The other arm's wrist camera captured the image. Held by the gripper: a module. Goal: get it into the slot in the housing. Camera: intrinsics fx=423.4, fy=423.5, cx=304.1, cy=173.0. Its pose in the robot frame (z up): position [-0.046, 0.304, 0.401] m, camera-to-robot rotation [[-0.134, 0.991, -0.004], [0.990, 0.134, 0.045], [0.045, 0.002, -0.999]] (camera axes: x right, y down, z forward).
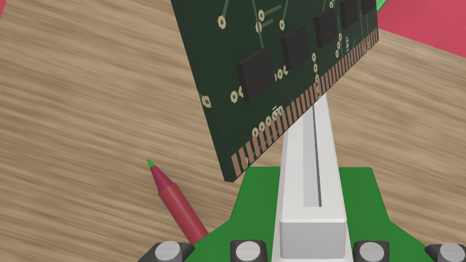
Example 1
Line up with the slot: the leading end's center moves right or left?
Left
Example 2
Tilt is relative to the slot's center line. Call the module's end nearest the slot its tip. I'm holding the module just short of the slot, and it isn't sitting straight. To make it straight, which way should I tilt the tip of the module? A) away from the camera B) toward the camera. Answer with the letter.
B
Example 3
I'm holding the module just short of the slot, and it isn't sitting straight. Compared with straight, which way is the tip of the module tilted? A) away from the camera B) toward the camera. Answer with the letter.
A
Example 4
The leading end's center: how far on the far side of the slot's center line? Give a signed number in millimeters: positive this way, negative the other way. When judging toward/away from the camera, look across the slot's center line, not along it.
-2.0
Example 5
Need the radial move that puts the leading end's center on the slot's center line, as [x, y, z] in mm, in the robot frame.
[-0.5, -3.5, -2.0]
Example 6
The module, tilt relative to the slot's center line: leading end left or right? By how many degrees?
Right, 9°
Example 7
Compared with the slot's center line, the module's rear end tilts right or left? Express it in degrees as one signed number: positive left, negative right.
+9
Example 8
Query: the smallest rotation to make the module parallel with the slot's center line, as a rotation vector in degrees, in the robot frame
[-4, -3, -8]
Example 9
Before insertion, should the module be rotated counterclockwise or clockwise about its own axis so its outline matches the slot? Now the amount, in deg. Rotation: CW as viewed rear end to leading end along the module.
Counterclockwise, 26°
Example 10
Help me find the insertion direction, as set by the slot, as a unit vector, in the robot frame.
[0.88, 0.14, -0.46]
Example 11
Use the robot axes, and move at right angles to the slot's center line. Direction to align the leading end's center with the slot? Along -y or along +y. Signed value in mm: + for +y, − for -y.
-3.5
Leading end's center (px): (325, 90)
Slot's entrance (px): (309, 117)
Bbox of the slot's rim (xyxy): [302, 75, 321, 205]
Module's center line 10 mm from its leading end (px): (318, 44)
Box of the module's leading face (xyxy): [230, 42, 377, 177]
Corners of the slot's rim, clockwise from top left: (302, 75), (311, 75), (321, 205), (303, 205)
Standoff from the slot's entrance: 7.1 mm
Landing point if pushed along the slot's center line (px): (324, 121)
